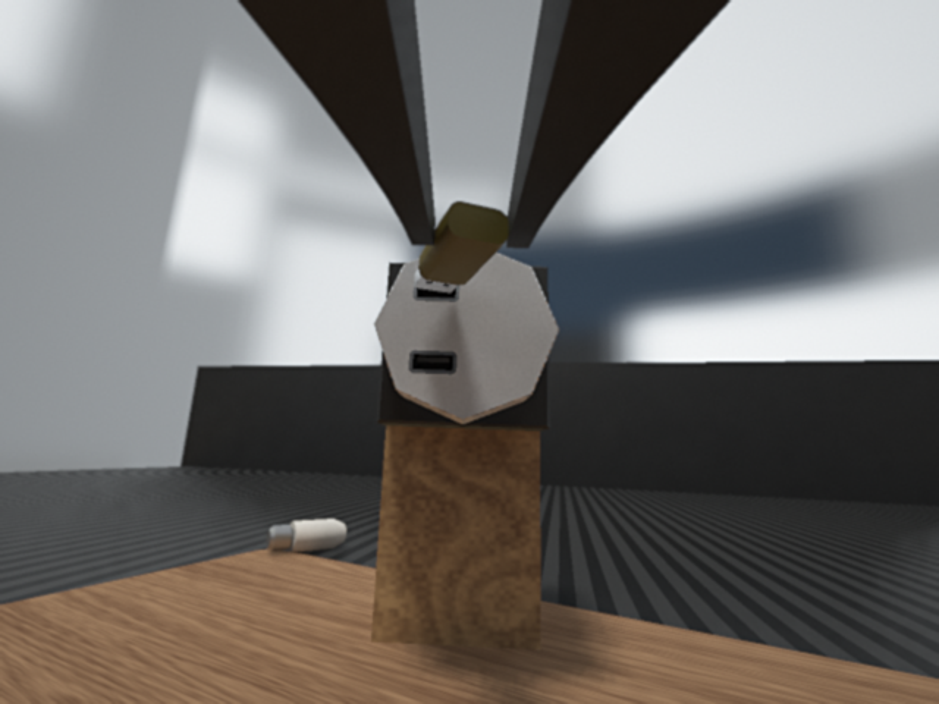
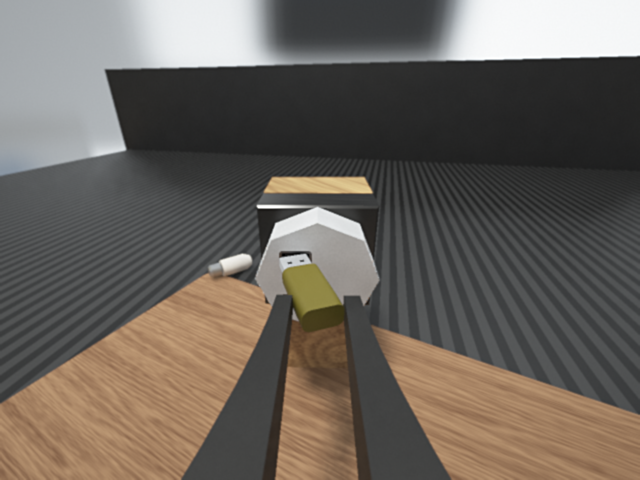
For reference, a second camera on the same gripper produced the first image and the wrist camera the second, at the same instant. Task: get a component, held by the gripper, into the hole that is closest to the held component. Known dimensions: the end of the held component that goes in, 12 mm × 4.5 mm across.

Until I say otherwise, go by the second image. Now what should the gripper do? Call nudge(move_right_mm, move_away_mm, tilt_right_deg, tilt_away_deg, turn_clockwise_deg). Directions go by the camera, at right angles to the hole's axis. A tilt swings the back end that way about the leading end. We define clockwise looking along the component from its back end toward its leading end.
nudge(1.1, 0.8, -19, 3, 0)
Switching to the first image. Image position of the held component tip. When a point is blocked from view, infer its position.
(432, 283)
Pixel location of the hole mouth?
(436, 290)
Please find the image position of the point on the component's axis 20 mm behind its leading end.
(452, 257)
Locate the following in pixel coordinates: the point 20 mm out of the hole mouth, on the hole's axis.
(432, 264)
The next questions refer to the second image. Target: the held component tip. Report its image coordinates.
(292, 260)
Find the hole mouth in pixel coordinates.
(295, 258)
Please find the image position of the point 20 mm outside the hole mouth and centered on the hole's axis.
(291, 283)
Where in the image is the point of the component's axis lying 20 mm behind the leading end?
(306, 285)
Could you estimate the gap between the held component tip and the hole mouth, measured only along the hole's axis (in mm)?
4
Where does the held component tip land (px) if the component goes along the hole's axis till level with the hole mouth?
(293, 256)
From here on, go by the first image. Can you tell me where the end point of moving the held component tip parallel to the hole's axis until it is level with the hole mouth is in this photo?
(433, 287)
